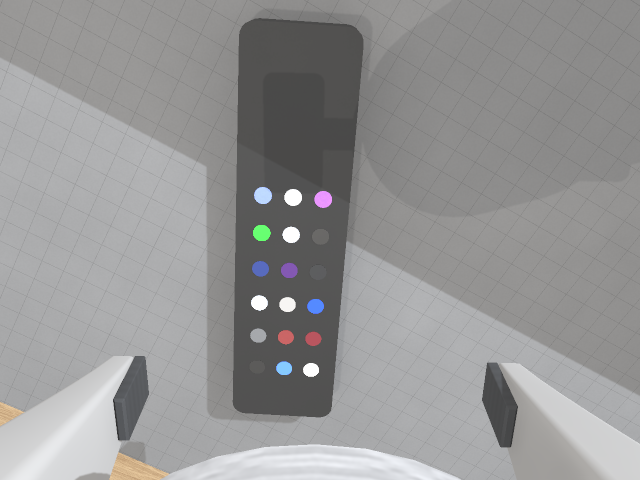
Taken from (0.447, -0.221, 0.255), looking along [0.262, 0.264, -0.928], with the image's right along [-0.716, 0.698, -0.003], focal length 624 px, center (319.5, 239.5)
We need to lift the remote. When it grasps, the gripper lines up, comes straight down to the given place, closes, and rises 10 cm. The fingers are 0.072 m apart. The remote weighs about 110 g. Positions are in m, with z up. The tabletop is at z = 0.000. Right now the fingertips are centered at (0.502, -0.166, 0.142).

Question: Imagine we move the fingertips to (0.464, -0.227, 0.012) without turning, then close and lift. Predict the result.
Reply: A finger catches its edge, and pushes it aside.

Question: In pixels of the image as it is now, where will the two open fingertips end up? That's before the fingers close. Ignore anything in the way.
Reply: (180, 8) and (377, 12)
